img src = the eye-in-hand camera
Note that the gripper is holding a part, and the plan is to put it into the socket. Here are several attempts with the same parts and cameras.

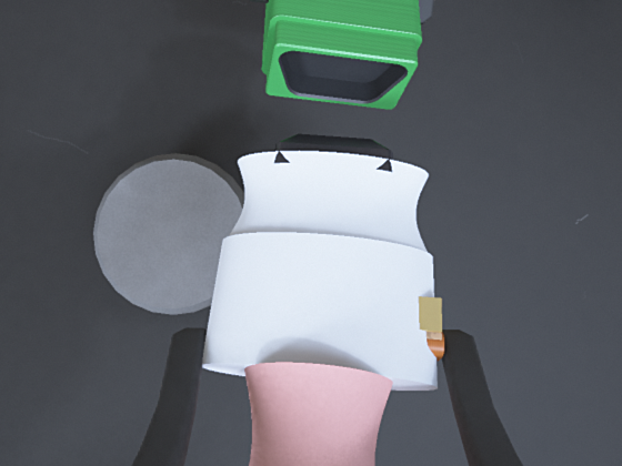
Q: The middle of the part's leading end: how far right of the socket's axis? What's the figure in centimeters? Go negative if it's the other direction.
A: -0.14

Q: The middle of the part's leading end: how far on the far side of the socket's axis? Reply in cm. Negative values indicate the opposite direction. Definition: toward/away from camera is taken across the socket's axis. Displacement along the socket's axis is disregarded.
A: +0.49

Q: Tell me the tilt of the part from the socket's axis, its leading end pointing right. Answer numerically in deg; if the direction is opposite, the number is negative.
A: +3

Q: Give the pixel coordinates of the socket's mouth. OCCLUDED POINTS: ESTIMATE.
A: (338, 79)

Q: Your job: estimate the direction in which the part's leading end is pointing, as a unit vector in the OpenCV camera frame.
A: [0.09, -0.89, 0.45]

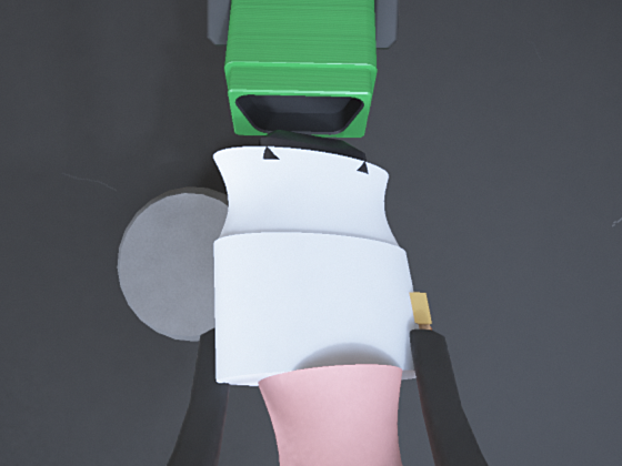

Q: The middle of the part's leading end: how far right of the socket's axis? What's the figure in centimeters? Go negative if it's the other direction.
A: +0.13

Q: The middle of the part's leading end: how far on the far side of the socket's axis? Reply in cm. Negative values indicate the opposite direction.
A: -0.23

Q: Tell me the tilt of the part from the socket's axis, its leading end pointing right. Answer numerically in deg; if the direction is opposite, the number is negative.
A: -7

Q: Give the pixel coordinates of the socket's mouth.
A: (299, 115)

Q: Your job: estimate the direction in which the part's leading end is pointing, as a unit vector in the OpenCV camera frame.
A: [-0.09, -0.90, 0.44]

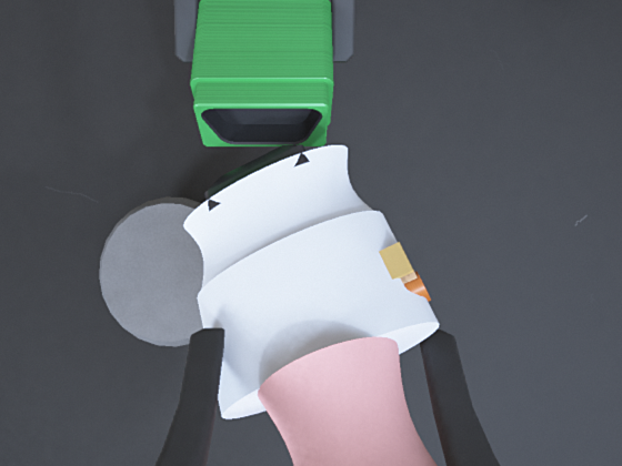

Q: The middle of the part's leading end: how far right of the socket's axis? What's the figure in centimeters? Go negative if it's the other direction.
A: -0.09

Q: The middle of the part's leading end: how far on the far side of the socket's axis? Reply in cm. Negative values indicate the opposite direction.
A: -0.21

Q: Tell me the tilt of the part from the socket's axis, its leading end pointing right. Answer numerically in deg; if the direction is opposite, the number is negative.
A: -16

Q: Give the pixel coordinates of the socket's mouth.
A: (262, 127)

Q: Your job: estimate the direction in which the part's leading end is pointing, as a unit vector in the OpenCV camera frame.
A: [-0.28, -0.76, 0.58]

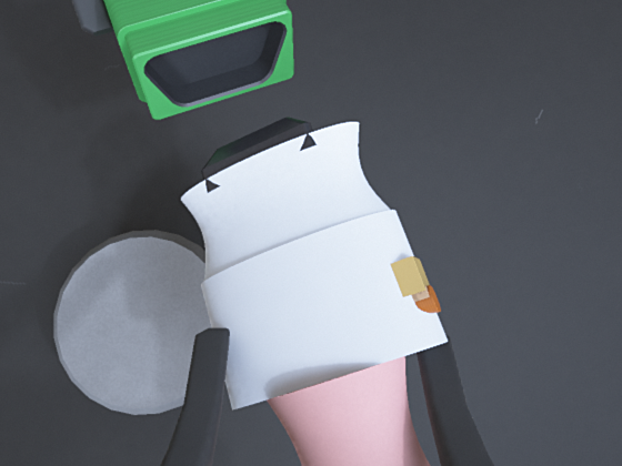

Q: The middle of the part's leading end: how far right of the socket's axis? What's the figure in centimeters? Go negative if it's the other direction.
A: +0.10

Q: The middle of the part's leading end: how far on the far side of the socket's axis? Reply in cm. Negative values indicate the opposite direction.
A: +1.45

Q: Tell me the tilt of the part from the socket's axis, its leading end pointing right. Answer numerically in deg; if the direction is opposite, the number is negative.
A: +7

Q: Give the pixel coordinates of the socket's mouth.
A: (220, 68)

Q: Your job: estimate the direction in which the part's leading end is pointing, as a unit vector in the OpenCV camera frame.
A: [-0.30, -0.91, 0.28]

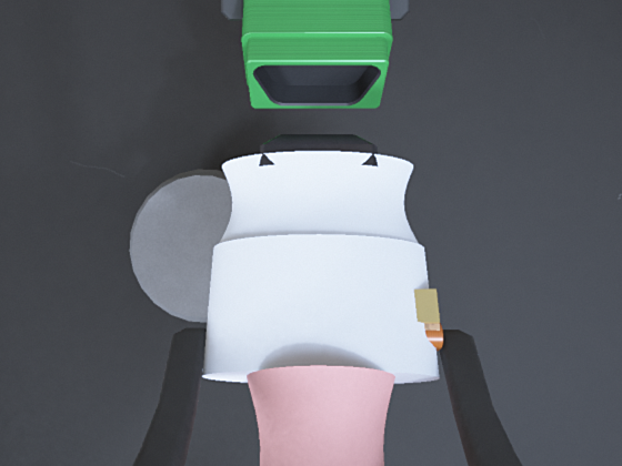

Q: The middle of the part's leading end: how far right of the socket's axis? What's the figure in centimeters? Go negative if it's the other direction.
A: 0.00

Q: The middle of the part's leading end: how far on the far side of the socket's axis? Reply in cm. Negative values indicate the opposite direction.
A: 0.00

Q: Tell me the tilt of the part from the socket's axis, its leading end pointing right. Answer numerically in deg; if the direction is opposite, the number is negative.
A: 0

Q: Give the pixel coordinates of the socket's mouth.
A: (316, 86)

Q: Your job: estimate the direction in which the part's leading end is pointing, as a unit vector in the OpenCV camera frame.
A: [0.01, -0.90, 0.44]

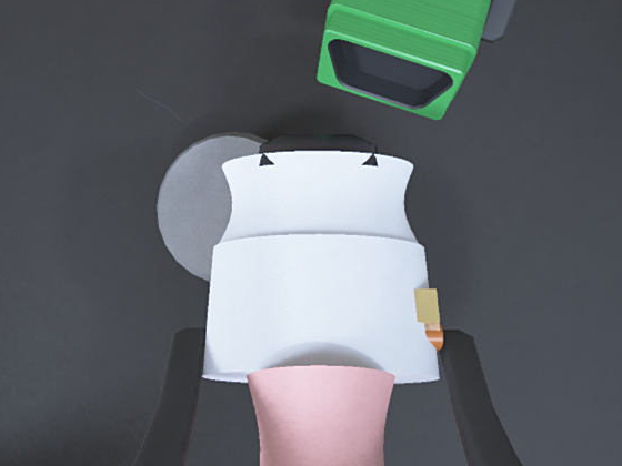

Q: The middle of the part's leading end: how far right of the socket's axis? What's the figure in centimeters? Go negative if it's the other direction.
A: -1.02

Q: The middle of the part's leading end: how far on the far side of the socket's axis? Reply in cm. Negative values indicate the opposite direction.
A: +0.54

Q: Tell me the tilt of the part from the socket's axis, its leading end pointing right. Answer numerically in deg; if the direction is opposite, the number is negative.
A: -19

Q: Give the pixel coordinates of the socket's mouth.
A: (385, 78)

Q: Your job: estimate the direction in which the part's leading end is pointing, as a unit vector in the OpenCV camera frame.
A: [0.01, -0.90, 0.44]

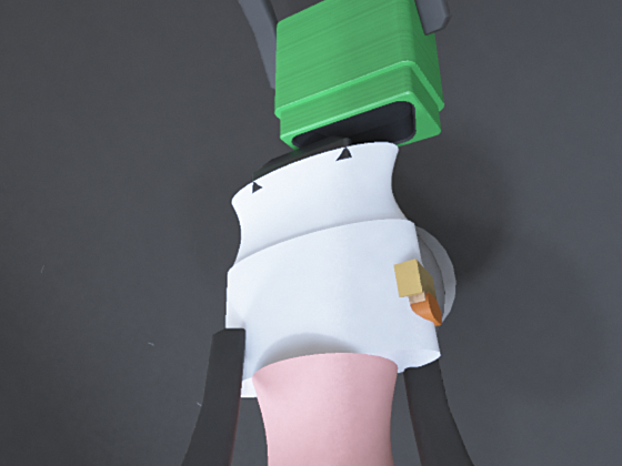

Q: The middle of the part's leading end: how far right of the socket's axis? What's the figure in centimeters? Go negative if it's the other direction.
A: -1.31

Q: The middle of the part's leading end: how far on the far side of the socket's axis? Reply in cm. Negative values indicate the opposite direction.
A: +0.59

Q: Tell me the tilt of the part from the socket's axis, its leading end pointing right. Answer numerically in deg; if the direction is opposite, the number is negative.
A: -3

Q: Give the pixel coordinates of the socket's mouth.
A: (359, 135)

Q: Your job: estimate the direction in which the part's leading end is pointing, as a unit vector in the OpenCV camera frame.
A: [-0.03, -0.83, 0.55]
